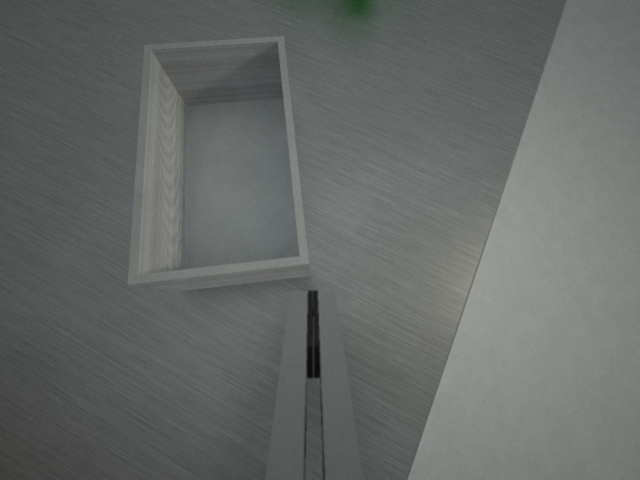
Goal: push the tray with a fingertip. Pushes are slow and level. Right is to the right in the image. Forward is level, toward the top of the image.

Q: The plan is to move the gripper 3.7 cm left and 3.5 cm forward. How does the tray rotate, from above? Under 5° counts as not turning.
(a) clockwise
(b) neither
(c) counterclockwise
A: a

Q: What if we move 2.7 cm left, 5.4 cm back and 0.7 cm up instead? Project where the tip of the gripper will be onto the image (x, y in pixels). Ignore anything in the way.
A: (240, 454)

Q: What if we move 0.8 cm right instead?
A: (330, 304)

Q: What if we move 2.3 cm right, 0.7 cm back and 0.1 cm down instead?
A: (362, 320)

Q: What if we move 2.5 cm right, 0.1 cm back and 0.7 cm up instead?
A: (370, 307)

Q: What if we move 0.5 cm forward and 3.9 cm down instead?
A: (313, 296)
